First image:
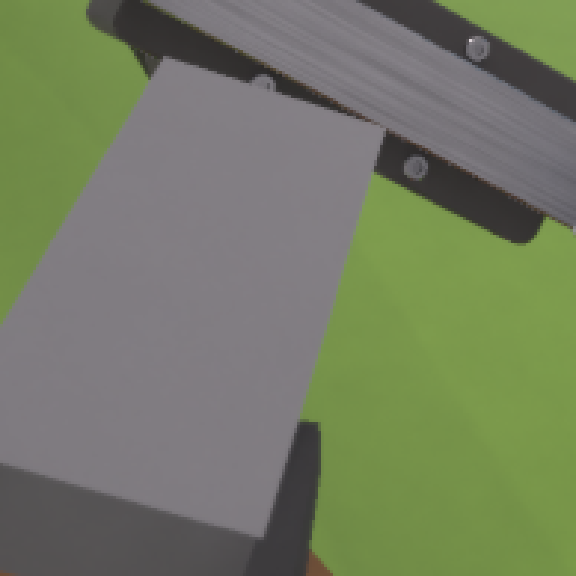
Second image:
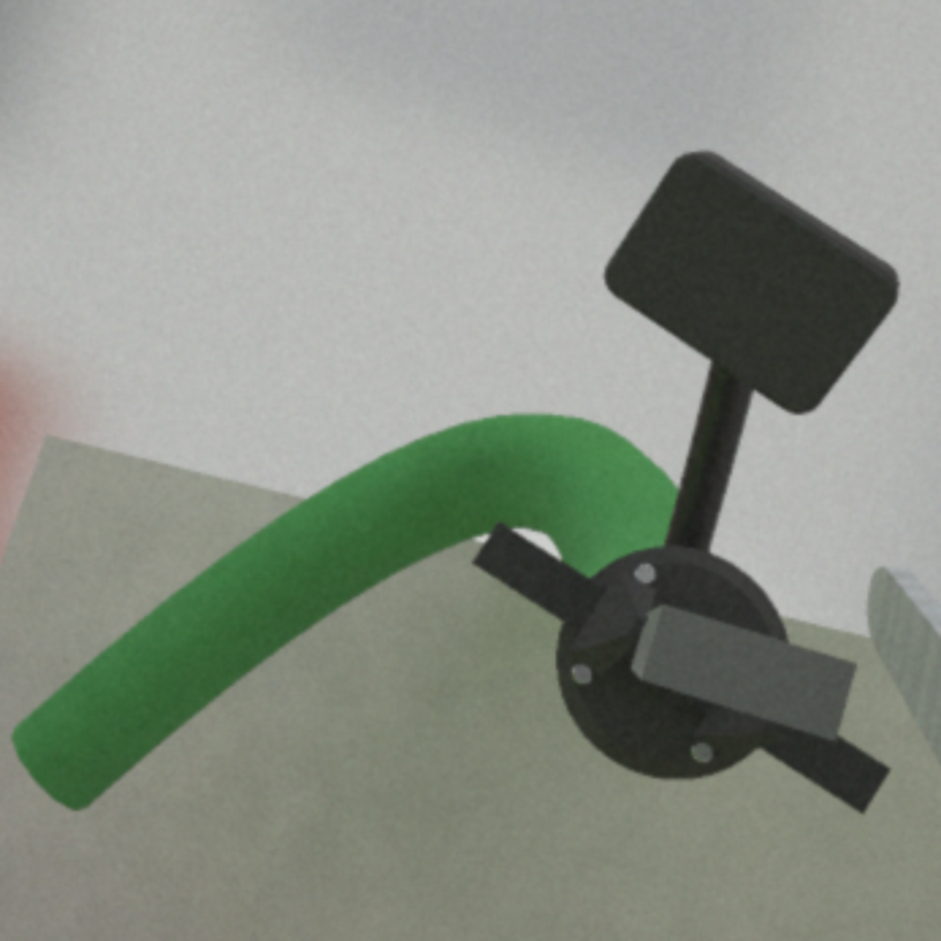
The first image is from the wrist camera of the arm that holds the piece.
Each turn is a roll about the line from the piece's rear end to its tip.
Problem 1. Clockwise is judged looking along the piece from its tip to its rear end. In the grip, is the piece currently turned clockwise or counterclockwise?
counterclockwise

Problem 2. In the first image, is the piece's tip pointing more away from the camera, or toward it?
away
